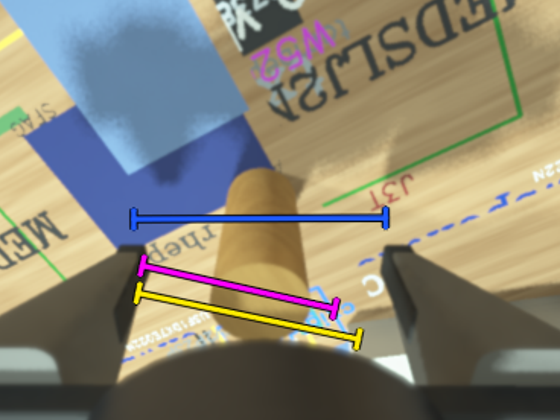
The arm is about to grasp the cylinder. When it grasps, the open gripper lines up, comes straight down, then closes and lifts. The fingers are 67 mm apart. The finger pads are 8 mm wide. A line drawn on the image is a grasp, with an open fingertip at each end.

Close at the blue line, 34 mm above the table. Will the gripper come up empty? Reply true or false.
false
